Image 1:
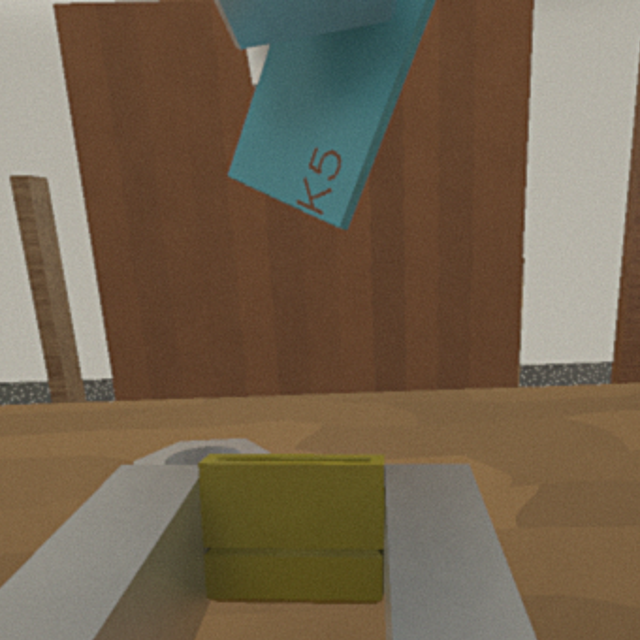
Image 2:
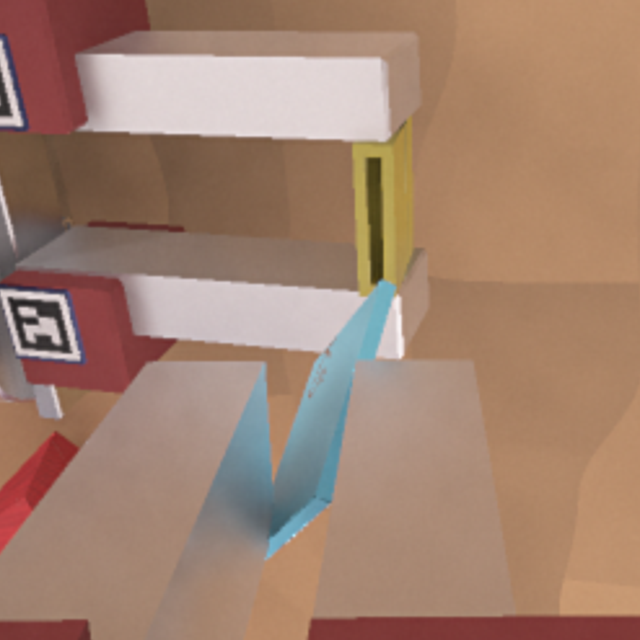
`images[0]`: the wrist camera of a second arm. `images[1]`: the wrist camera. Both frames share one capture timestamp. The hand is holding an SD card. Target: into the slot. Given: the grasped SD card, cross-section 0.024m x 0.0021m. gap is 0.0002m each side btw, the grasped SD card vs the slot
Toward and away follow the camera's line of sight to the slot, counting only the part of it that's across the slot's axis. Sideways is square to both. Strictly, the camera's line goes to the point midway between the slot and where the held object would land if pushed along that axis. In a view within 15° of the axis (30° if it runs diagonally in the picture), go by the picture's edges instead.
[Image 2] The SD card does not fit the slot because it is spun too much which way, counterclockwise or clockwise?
clockwise
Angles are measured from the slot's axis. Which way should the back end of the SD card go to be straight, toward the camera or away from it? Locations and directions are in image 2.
Toward the camera, by 23°.
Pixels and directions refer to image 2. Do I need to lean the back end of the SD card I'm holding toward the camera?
Yes.
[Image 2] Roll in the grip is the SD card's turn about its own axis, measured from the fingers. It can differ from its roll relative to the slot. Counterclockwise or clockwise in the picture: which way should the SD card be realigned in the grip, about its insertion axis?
counterclockwise
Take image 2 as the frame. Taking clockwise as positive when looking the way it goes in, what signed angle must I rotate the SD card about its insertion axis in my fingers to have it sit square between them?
-27°
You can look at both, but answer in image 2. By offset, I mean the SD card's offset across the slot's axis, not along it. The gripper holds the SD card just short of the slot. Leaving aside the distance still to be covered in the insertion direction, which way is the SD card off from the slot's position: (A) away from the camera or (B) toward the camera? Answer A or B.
B
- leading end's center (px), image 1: [284, 202]
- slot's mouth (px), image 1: [293, 458]
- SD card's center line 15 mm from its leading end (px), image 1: [320, 101]
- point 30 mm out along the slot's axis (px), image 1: [288, 263]
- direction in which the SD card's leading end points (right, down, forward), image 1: [-0.39, 0.87, 0.30]
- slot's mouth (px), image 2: [375, 224]
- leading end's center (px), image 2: [353, 325]
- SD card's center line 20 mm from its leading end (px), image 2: [313, 447]
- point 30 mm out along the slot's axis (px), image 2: [339, 300]
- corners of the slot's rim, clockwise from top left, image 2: [365, 157], [380, 158], [383, 286], [370, 286]
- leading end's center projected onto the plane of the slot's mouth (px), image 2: [397, 220]
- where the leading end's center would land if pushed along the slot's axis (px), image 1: [291, 453]
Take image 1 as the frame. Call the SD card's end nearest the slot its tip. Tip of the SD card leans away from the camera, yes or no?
Yes
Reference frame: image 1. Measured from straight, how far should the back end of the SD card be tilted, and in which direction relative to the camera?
9°, away from the camera
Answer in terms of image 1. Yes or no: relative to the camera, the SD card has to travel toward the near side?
Yes
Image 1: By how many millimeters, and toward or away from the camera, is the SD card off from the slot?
4 mm away from the camera.
